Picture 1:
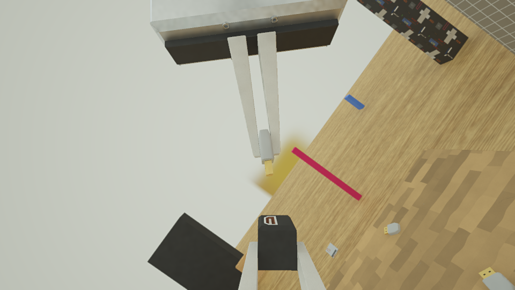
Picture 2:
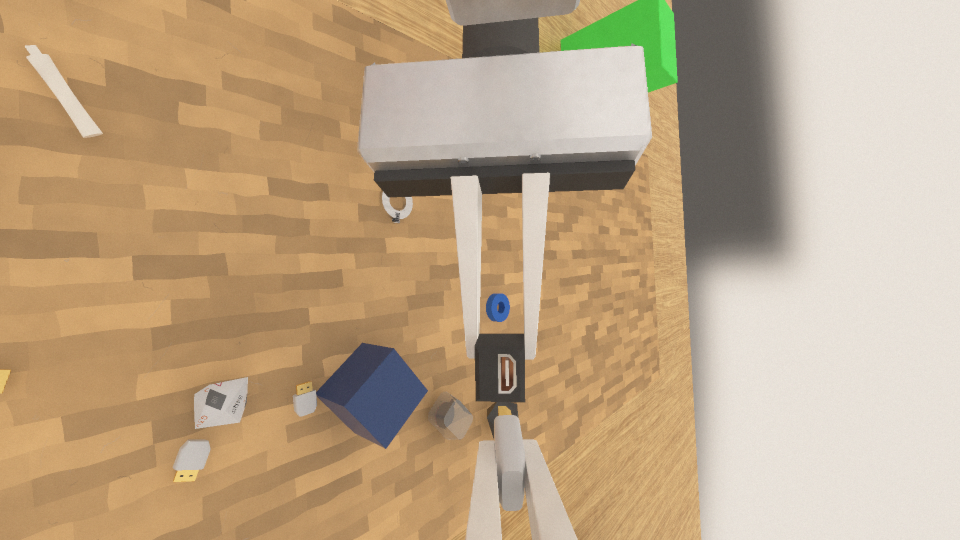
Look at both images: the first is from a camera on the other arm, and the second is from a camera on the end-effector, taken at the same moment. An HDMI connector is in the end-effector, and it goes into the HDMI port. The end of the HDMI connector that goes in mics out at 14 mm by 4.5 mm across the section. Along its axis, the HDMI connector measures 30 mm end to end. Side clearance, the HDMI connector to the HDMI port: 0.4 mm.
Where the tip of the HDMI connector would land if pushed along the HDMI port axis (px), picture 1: (270, 216)
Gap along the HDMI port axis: 26 mm
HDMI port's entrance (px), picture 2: (507, 373)

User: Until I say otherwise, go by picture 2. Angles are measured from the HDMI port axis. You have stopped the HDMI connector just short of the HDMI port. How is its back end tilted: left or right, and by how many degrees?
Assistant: Right, 7°

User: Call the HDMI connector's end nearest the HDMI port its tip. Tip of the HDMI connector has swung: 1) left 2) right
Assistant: 1
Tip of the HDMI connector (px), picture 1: (269, 175)
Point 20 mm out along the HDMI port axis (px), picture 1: (269, 186)
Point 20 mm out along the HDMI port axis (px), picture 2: (505, 393)
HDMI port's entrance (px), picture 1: (270, 220)
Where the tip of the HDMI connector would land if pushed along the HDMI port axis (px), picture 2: (507, 392)

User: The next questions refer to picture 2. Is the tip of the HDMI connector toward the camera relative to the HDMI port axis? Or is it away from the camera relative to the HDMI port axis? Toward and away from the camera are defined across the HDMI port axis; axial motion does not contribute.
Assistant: Away

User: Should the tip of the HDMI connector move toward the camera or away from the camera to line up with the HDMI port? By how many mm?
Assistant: Toward, 8 mm

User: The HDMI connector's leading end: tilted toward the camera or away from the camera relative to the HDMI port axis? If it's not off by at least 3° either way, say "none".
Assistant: Toward

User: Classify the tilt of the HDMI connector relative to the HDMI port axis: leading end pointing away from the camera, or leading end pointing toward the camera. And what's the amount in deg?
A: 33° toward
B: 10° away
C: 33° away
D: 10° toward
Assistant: D
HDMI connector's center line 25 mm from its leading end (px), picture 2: (510, 478)
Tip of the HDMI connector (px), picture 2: (504, 422)
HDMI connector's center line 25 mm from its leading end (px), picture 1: (264, 138)
